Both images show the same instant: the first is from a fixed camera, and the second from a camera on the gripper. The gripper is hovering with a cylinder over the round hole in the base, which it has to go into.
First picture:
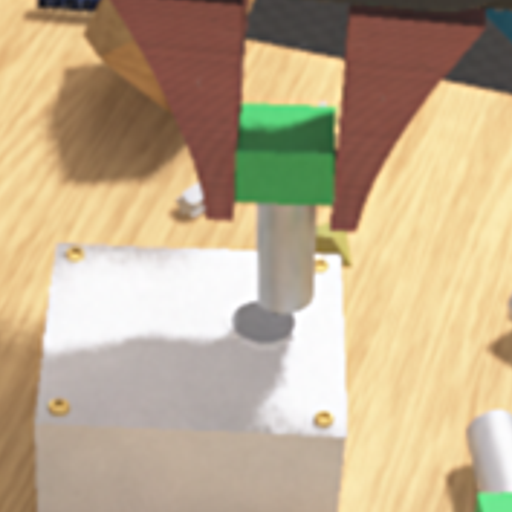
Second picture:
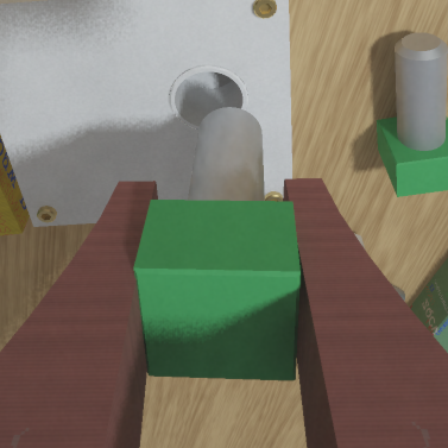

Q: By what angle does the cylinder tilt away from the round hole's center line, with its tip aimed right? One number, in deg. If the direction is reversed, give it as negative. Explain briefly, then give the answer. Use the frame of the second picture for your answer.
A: Tip at (230, 129)
50 mm back along its center line: (219, 322)
If it were straight, that would be at (237, 338)
The difference has a component of 18.5 px left
At about 6.61 px/mm, that's 18.5 / 6.61 = 2.8 mm
Its tail end leans asin(2.8 / 50) = 3° that way, so its tip points right
Answer: +3
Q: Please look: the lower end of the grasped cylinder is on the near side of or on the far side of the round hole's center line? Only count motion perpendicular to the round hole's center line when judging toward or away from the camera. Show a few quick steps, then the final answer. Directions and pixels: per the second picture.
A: The second picture: tip at (230, 129), round hole at (208, 100)
The first picture: tip at (285, 303), round hole at (263, 321)
Let g be the gap along the axis, d the offset away from the second picture's camera, and s the offset to the right in the second picture
s ≈ 5.3 mm
In the second picture it looks 6.7 mm out along the axis: 0.58 g + 0.81 d - 0.03 s = 6.7
In the first picture it looks 5.0 mm out along the axis: 0.77 g - 0.64 d - 0.02 s = 5.0
Solving: g = 8.6 mm, d = 2.3 mm
Answer: Far side
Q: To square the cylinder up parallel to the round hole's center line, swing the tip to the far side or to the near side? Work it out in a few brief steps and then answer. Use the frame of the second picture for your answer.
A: If it were straight, the cylinder would be seen about 39° from end-on
It's seen about 35° from end-on
Its tail end leans 39 - 35 = 4° to the near side, so its tip points to the far side
Answer: Near side
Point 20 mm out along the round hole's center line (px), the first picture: (267, 260)
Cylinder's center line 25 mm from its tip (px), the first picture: (286, 220)
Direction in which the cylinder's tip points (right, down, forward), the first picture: [-0.03, 0.77, 0.64]
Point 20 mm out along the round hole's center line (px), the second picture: (207, 155)
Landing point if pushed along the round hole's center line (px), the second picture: (229, 107)
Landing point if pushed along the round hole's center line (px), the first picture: (283, 328)
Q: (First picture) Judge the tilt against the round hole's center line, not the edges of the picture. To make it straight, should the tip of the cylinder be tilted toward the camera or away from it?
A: The tip should be tilted 4° away from the camera.
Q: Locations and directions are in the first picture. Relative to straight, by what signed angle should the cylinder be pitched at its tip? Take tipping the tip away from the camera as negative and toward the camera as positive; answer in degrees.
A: -4°
